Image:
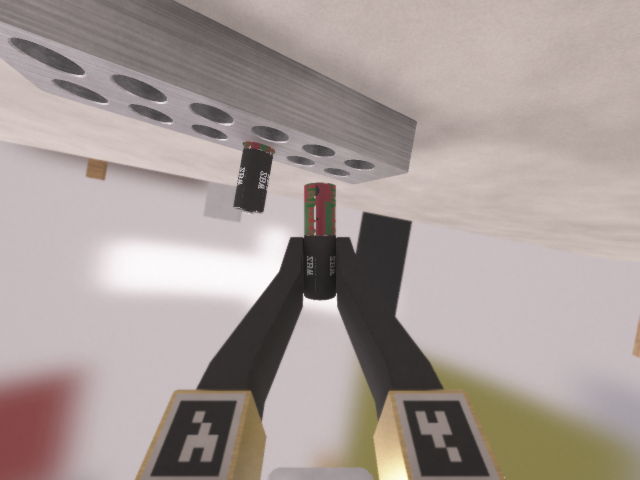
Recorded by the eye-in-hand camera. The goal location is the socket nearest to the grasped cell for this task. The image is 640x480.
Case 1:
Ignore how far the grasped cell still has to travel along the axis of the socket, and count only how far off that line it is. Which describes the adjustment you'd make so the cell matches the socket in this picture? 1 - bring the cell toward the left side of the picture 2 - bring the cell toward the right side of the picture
1

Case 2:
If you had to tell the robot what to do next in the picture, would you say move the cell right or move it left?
I'd say move it left.

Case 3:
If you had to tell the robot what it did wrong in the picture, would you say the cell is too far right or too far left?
I'd say it's too far right.

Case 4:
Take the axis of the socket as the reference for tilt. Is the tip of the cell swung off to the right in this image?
No.
